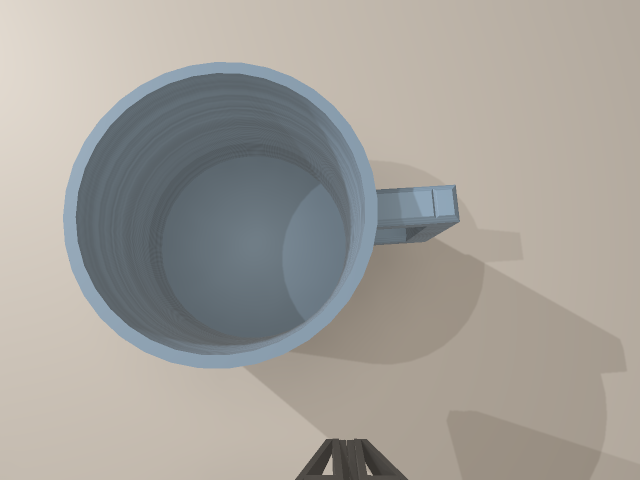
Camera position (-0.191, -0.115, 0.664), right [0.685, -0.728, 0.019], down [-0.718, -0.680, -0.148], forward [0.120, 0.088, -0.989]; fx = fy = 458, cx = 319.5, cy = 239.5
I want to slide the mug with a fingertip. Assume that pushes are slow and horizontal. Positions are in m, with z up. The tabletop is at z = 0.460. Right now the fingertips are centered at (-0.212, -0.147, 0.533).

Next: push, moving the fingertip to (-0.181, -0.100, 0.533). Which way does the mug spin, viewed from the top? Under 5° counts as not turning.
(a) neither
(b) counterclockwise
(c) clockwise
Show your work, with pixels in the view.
The push goes from (346, 445) to (296, 246).
In the view, it goes mostly up.
The center of mass is at (260, 233). Projected to the push's height, it's at (244, 210).
The push's line passes right of the center of mass.
Pushing up, right of the center of mass, turns it counterclockwise.
Answer: b
